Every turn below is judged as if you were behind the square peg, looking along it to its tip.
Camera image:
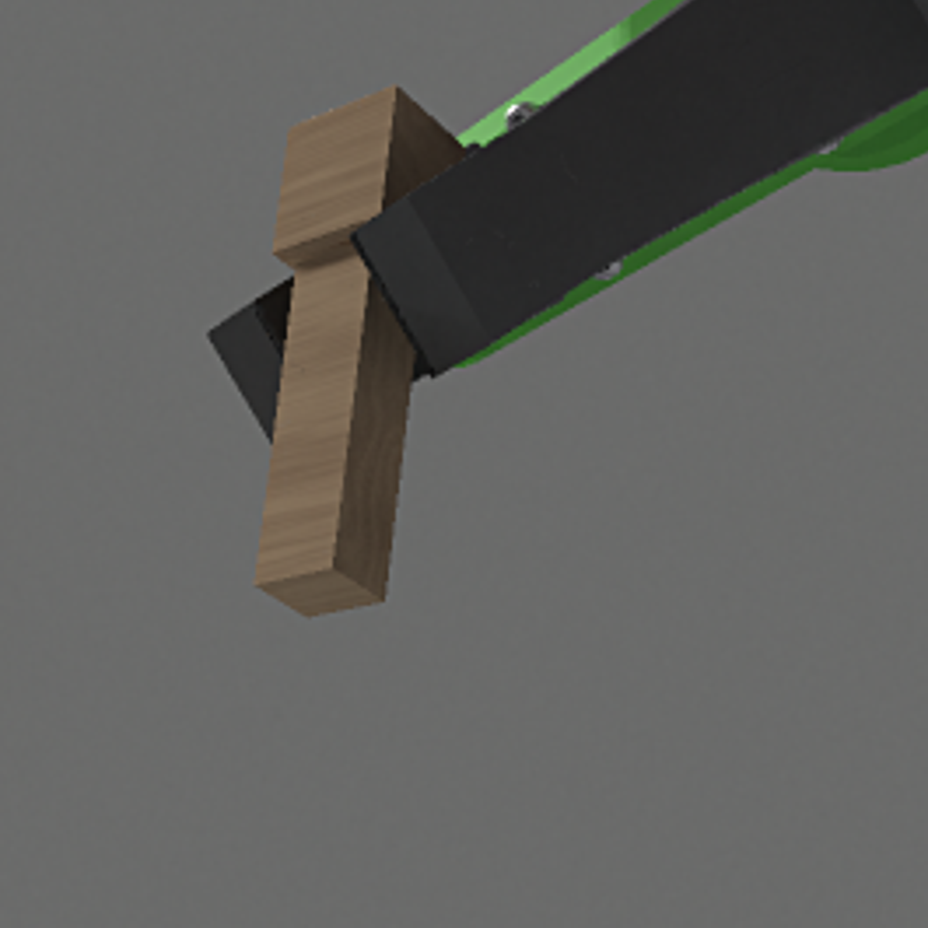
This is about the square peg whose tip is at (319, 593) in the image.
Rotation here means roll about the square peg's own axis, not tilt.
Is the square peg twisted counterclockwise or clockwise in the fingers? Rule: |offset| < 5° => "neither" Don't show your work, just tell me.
Counterclockwise
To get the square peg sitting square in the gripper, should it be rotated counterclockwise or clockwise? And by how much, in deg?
Clockwise, 16.1°
